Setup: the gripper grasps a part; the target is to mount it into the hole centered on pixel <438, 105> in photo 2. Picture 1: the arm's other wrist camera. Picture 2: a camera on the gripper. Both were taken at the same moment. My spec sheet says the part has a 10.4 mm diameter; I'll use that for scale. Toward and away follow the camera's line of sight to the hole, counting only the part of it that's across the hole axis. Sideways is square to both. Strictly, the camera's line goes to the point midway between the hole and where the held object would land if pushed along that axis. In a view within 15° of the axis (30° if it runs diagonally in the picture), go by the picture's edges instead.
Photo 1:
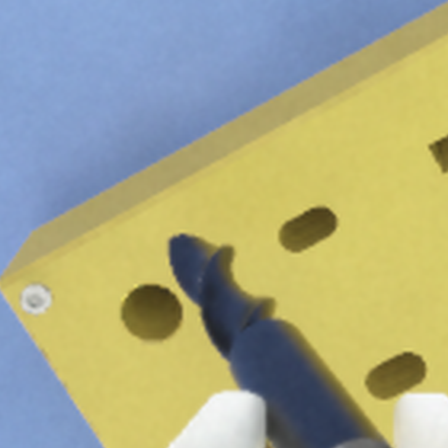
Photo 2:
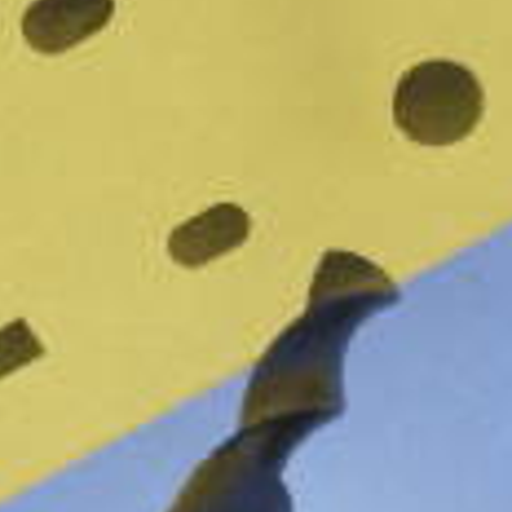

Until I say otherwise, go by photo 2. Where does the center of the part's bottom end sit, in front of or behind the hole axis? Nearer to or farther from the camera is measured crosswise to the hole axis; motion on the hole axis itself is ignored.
behind
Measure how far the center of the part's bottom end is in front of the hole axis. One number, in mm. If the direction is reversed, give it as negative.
-13
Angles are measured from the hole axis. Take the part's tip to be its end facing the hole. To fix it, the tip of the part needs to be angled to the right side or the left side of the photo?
It needs to be angled to the left side.
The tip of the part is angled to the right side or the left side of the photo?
It is angled to the right side.
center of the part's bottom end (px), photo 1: [196, 251]
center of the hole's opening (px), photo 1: [151, 314]
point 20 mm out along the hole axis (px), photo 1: [131, 365]
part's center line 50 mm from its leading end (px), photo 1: [271, 362]
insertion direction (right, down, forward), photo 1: [-0.02, -0.19, 0.98]
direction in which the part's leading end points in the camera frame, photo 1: [-0.32, -0.12, 0.94]
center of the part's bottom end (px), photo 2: [362, 276]
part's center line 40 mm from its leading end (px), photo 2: [264, 454]
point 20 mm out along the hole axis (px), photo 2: [460, 157]
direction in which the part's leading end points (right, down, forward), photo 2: [0.31, -0.43, 0.85]
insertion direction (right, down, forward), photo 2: [0.00, -0.38, 0.93]
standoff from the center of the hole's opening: 13 mm
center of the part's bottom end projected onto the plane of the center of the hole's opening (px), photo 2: [354, 238]
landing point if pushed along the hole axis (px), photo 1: [205, 225]
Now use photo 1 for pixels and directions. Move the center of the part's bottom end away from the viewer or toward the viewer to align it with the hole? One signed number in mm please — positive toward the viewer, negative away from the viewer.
-19
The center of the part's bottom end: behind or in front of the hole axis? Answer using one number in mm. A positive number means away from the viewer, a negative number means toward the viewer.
-19
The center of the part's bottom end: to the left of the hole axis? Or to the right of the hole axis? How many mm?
right, 4 mm
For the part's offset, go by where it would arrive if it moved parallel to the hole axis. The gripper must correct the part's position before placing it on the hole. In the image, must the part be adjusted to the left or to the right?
To the left
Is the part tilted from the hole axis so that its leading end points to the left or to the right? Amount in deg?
left, 15°
